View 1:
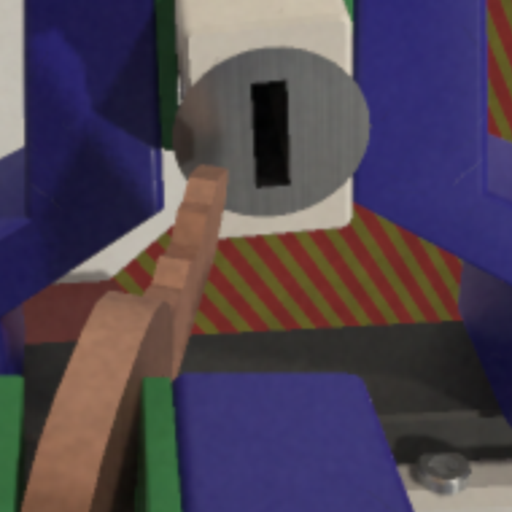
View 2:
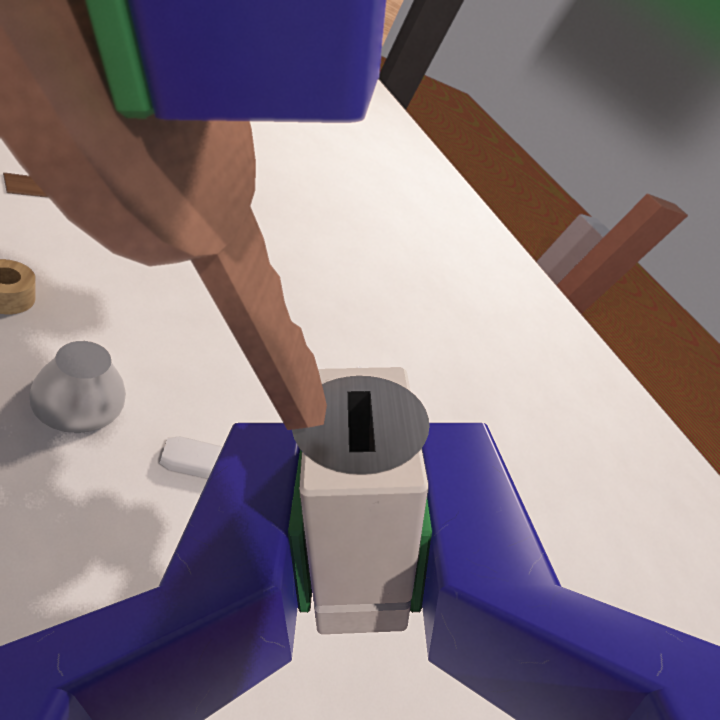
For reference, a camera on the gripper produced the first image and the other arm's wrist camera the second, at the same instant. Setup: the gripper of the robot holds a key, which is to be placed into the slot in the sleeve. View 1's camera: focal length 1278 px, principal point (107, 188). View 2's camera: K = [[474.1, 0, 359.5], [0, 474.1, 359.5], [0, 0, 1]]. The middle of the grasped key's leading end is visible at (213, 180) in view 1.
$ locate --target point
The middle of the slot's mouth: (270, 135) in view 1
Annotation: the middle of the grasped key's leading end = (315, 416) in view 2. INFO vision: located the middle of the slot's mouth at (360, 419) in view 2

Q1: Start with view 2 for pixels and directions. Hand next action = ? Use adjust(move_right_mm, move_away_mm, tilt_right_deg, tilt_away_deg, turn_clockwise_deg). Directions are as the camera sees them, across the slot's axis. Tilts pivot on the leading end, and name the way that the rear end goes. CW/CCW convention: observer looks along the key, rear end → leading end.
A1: adjust(4.5, 1.7, 16, 2, -7)
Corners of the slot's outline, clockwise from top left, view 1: (250, 82), (287, 79), (290, 184), (255, 188)
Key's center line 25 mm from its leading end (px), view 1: (127, 434)
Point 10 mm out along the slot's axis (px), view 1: (288, 212)
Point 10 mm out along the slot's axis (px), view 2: (360, 341)
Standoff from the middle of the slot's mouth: 2.5 mm
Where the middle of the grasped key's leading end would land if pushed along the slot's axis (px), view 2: (317, 433)
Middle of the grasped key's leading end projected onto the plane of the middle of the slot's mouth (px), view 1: (210, 162)
